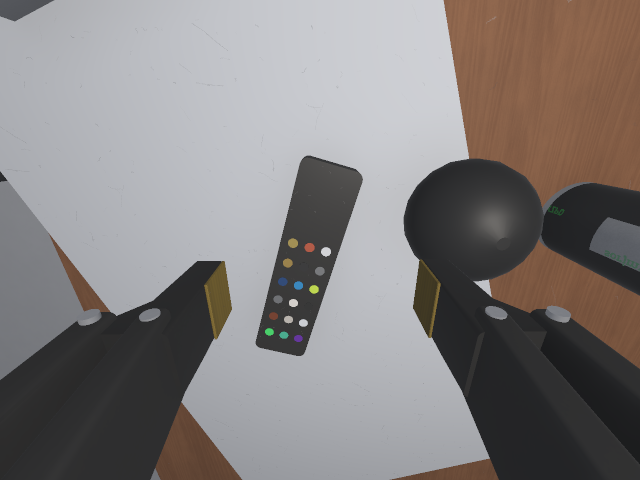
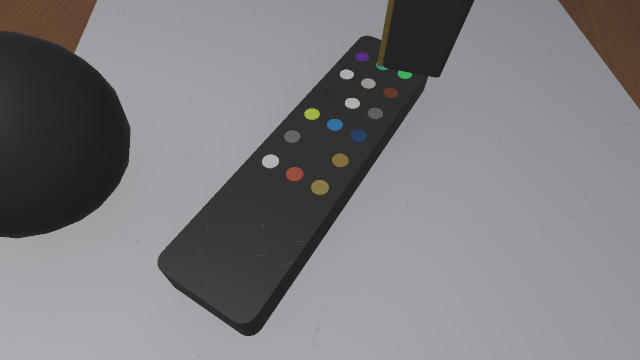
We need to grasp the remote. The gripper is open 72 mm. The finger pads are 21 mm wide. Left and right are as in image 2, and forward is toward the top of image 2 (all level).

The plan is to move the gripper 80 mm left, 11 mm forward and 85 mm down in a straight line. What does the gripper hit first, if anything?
The ball
